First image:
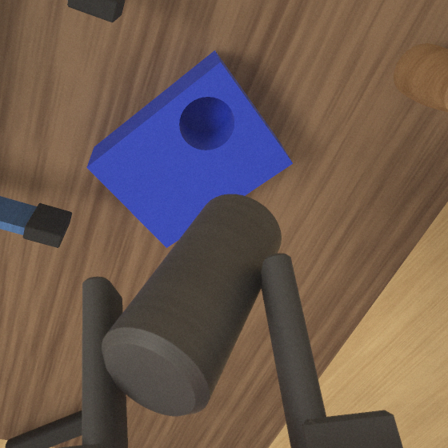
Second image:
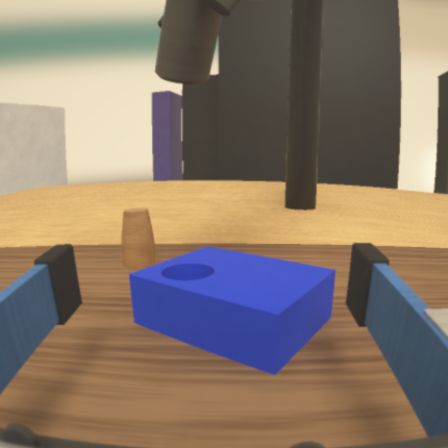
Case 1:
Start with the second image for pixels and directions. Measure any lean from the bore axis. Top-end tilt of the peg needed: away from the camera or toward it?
The top end needs tilting 26° away from the camera.
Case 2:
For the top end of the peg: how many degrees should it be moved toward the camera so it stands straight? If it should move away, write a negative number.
-26°
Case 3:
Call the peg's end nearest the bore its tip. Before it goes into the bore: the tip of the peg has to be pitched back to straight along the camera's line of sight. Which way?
Toward the lens
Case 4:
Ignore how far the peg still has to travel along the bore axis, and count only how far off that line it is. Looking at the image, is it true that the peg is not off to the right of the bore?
Yes
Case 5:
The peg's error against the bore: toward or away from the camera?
Away
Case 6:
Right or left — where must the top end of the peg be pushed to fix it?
It must be pushed to the left.
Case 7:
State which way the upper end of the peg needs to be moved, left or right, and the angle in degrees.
Left, 9 degrees
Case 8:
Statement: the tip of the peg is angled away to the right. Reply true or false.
false
